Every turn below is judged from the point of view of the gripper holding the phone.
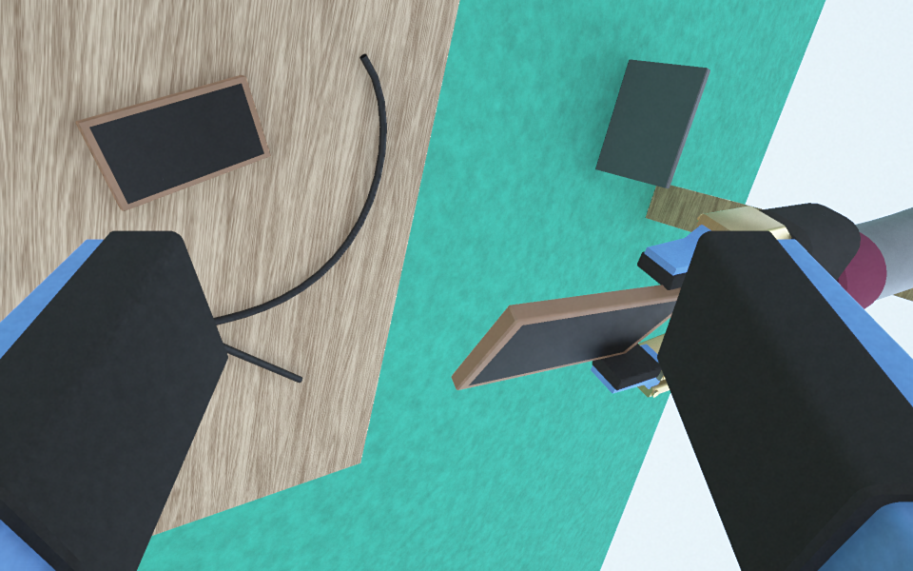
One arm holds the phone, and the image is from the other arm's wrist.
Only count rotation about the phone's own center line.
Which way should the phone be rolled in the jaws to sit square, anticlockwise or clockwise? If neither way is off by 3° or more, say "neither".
clockwise
